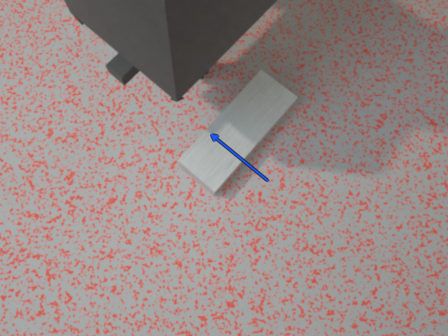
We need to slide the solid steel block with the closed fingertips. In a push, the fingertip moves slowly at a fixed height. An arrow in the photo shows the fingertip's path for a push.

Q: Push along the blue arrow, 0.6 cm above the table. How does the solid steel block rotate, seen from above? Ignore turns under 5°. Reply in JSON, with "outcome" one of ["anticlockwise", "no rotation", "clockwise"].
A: {"outcome": "clockwise"}
